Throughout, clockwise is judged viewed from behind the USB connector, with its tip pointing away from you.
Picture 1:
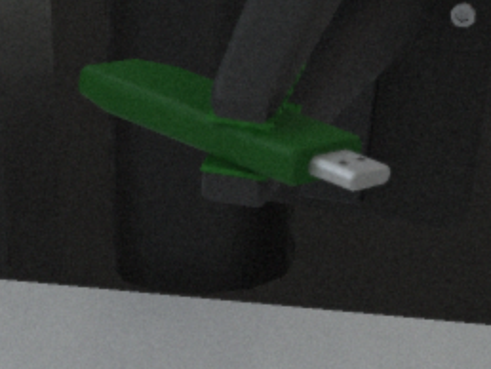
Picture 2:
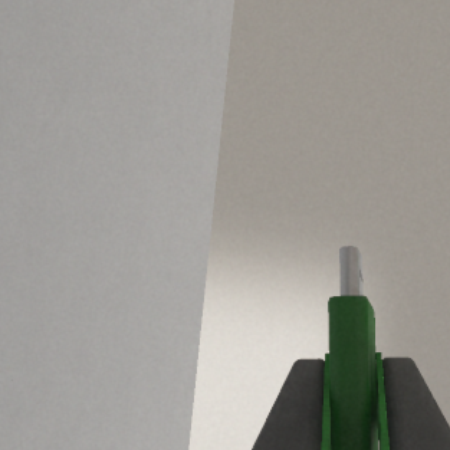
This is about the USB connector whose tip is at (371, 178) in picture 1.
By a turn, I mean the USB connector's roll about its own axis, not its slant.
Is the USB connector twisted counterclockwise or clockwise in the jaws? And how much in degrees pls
counterclockwise, 5.3°
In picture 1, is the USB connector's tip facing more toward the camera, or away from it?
toward
